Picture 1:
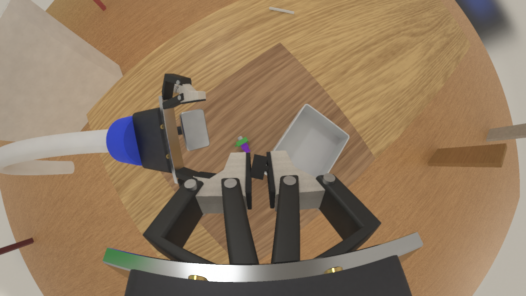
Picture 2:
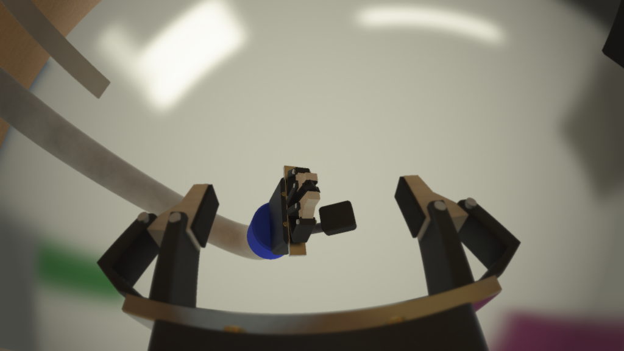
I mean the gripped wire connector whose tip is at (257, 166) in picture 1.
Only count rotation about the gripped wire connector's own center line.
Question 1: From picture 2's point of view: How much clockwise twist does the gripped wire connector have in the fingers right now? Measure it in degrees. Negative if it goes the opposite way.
-14
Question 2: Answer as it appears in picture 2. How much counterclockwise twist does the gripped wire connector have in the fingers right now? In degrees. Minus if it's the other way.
+14
